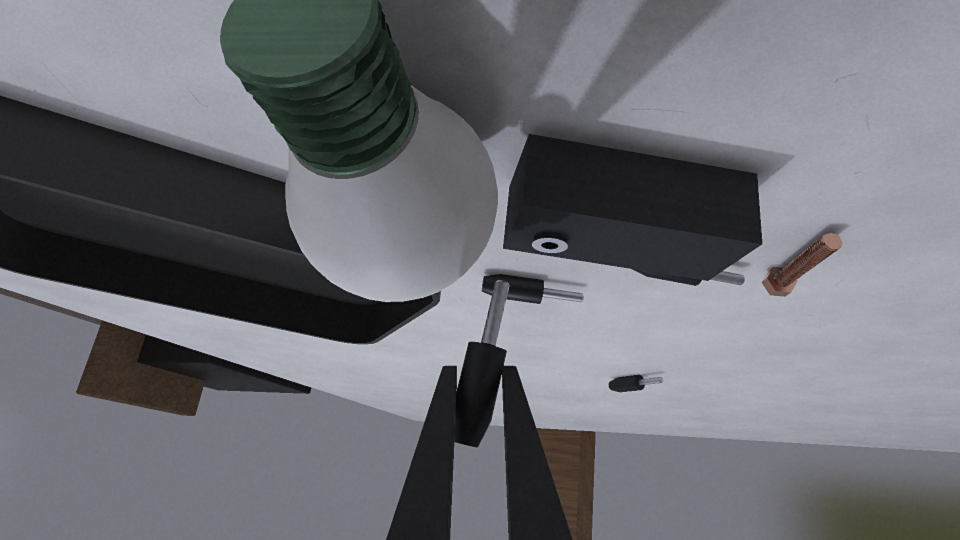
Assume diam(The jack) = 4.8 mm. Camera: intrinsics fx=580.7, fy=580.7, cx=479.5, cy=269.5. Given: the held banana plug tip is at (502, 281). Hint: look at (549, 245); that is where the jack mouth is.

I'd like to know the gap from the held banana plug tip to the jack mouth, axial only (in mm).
11.6
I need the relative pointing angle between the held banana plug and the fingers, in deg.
44
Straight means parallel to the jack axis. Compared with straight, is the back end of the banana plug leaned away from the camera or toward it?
Away from the camera
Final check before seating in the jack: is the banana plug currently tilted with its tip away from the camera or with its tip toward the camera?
It is tilted with its tip 6° toward the camera.
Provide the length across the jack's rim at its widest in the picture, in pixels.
17
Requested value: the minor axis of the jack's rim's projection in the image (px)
7
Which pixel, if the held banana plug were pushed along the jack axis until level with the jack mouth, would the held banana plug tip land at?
(506, 242)
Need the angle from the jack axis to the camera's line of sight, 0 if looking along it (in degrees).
65
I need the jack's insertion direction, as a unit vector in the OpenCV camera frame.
[0.11, -0.92, 0.37]
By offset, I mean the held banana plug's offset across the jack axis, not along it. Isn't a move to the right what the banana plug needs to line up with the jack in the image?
Yes
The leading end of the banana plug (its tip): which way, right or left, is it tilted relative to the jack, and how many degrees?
Right, 7°
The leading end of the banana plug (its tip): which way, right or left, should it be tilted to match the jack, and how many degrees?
Left, 7°
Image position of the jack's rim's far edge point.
(549, 249)
